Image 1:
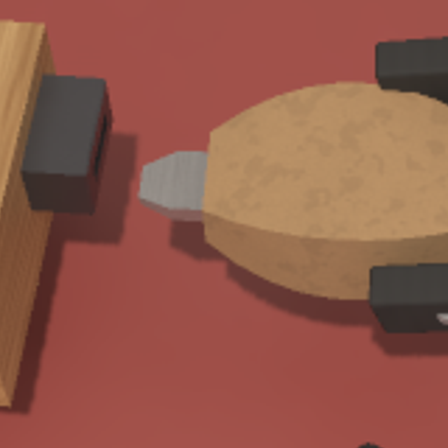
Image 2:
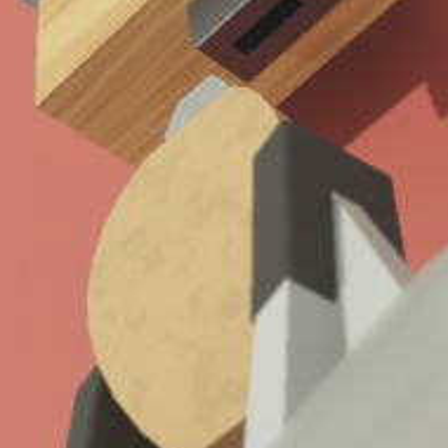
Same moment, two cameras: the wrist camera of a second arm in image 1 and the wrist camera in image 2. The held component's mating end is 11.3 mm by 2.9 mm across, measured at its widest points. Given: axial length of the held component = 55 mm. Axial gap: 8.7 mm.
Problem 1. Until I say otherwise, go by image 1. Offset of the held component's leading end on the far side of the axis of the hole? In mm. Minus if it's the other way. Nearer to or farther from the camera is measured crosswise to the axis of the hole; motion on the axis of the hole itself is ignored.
-10.1
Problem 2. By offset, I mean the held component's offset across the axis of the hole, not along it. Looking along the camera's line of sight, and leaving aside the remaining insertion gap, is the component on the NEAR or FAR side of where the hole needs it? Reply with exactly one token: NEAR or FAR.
NEAR
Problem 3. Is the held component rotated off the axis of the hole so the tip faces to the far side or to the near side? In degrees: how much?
1 deg to the near side
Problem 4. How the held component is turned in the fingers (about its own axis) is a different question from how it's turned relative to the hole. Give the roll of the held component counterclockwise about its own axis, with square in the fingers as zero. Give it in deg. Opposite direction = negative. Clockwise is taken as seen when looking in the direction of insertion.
-15
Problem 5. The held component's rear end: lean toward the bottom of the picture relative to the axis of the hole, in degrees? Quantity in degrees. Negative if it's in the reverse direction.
-3
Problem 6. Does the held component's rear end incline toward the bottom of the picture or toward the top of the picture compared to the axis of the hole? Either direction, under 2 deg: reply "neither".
up
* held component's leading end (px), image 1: [141, 184]
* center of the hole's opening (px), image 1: [100, 146]
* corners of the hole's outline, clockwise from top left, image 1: [105, 111], [107, 123], [95, 182], [93, 170]
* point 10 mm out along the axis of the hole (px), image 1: [161, 150]
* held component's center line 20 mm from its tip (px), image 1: [270, 187]
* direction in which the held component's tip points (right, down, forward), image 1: [-1.00, -0.03, 0.04]
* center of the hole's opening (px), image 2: [268, 24]
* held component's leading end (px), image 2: [198, 91]
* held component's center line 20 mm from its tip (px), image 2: [217, 188]
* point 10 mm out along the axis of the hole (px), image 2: [279, 68]
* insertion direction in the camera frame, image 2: [-0.14, -0.53, 0.84]
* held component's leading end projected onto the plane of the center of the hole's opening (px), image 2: [192, 52]
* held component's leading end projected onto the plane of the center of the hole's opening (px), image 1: [85, 180]
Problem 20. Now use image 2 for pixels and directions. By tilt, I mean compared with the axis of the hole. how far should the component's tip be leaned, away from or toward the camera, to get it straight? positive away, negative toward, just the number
-2°
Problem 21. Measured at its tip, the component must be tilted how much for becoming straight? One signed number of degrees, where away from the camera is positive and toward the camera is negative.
-2°
